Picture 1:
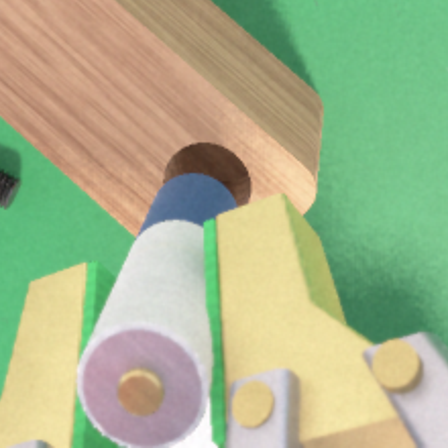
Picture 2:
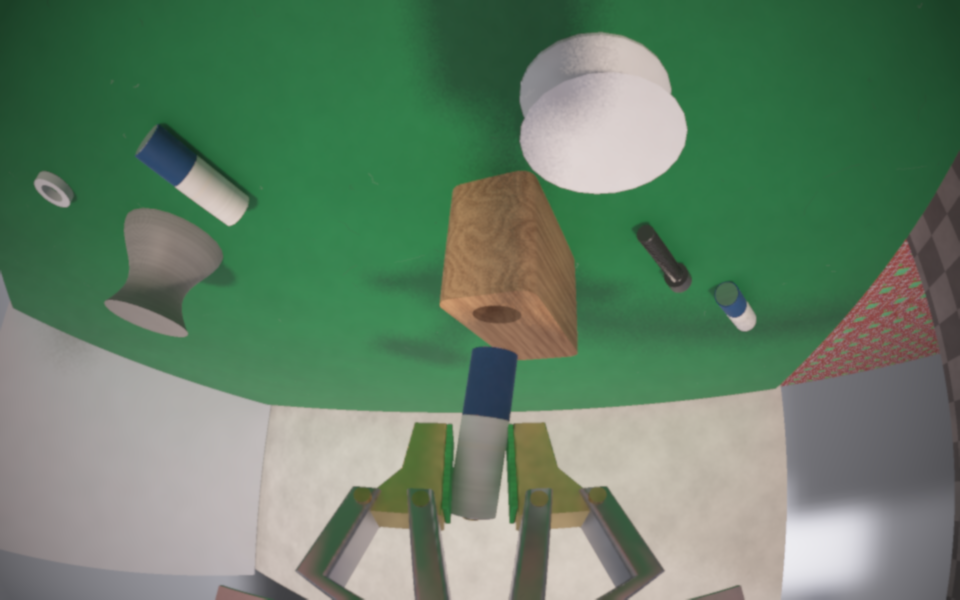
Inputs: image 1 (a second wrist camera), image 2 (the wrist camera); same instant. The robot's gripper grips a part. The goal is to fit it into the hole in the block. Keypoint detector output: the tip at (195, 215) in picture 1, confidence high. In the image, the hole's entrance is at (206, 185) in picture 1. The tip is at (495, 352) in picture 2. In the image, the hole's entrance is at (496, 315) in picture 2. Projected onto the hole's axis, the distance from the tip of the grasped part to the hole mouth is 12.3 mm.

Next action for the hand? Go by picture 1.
Tilt the part's tail end 5 deg away from the viewer, pivoting on its tip. Then guide it straight in.
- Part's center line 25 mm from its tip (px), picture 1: (173, 284)
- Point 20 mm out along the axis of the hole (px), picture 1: (186, 237)
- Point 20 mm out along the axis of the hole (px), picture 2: (493, 376)
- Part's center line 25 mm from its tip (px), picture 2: (483, 433)
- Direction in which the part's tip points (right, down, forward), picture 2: [0.14, -0.92, 0.36]
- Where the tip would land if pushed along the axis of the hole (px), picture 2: (496, 314)
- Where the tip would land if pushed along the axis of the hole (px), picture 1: (207, 185)
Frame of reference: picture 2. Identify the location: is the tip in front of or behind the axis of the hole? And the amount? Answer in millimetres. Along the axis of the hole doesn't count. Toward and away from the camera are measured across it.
0 mm
